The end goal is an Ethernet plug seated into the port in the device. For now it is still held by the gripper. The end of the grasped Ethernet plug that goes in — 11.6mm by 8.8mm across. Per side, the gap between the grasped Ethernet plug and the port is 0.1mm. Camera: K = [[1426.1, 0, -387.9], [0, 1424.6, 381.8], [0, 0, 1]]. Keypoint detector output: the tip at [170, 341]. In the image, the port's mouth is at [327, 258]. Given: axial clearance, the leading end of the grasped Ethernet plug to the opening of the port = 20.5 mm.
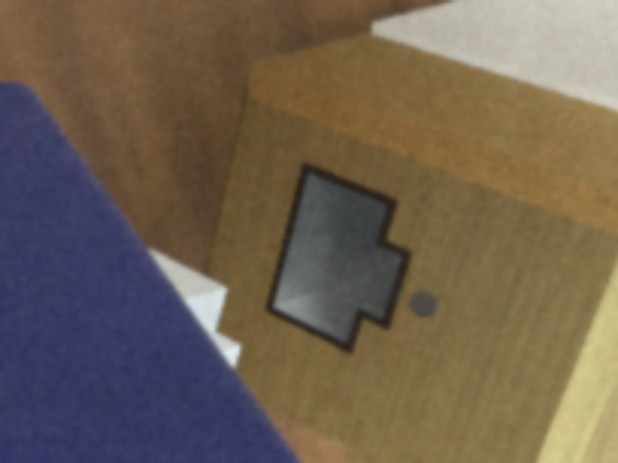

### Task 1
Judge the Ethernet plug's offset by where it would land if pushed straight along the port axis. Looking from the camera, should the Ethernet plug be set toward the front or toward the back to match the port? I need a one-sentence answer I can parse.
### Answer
It should be set toward the back.

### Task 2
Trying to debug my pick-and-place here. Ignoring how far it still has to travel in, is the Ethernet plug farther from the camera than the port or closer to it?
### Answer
Closer

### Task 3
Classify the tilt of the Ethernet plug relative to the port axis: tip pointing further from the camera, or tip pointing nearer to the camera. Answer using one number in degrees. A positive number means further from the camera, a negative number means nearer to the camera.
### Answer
2

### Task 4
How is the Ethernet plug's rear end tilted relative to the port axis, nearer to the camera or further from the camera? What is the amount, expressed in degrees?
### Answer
Nearer, 2 deg
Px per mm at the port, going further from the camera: 10.9
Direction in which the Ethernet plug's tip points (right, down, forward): [0.88, -0.22, 0.43]
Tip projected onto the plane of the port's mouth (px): [363, 271]
